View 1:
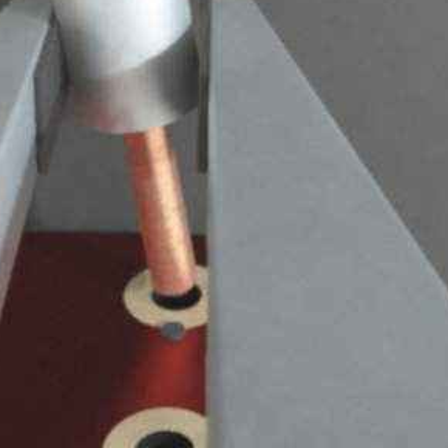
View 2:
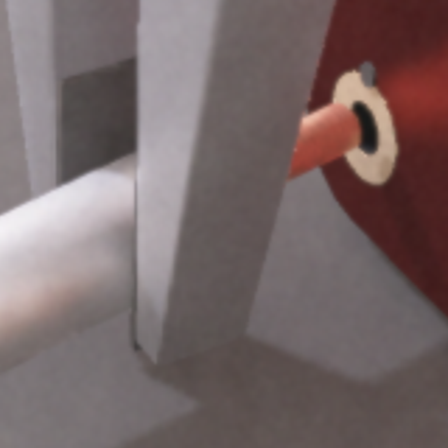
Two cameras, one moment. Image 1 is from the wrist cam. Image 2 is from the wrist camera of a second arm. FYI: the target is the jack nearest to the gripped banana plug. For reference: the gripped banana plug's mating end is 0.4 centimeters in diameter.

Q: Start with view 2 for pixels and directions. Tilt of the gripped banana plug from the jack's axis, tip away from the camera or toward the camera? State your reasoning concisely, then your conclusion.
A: If it were straight, the gripped banana plug would be seen about 61° from end-on
It's seen about 55° from end-on
Its rear end leans 61 - 55 = 6° toward the camera, so its tip points away from the camera
So: Away
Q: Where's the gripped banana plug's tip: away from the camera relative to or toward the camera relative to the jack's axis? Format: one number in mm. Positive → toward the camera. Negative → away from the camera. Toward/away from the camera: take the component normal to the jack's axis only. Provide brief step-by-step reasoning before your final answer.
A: View 2: tip at (349, 123), jack at (364, 128)
View 1: tip at (175, 286), jack at (176, 295)
Let g be the gap along the axis, d the offset away from view 2's camera, and s the offset downward in view 2
s ≈ -0.7 mm
In view 2 it looks 1.1 mm out along the axis: 0.88 g + 0.48 d = 1.1
In view 1 it looks -0.1 mm across the axis (right is positive): 0.78 d - 0.62 s = -0.1
Solving: g = 1.6 mm, d = -0.7 mm
So: +0.7
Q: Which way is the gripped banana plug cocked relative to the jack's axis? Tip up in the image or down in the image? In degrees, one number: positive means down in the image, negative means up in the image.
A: -7
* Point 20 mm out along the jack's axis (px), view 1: (176, 90)
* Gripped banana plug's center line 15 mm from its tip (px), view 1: (146, 133)
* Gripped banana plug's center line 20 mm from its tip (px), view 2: (158, 217)
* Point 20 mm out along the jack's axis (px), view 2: (151, 197)
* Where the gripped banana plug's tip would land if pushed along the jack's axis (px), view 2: (365, 118)
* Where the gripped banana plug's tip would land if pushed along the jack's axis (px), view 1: (175, 301)
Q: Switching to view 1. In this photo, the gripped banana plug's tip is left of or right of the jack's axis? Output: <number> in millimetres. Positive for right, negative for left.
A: -0.1
